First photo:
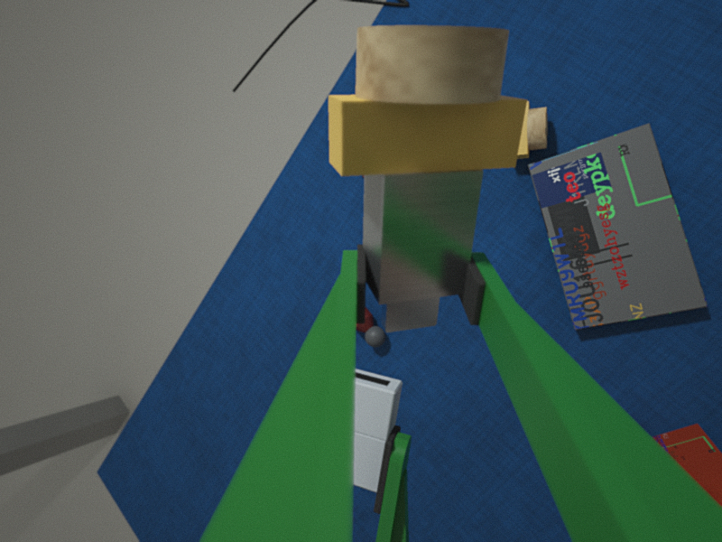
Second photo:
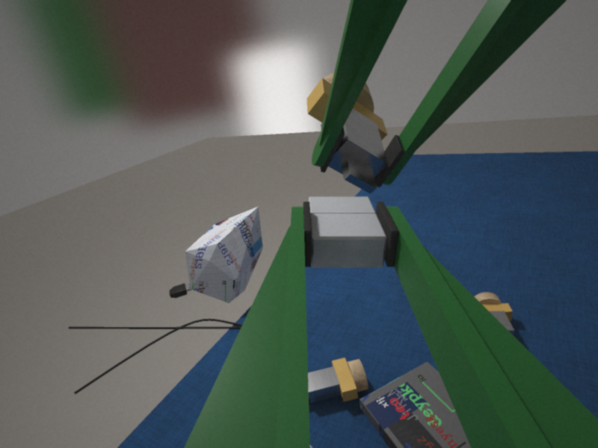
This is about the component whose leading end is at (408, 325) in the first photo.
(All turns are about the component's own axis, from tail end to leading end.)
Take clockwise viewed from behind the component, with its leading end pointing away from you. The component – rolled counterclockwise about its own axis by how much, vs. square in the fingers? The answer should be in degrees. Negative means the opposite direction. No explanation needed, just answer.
+15

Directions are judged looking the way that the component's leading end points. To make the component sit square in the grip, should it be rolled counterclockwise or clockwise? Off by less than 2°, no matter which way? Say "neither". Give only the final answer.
clockwise

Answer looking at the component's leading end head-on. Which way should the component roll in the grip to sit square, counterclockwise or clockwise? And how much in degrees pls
counterclockwise, 15°

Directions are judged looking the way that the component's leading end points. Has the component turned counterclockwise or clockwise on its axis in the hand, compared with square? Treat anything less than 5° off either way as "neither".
counterclockwise
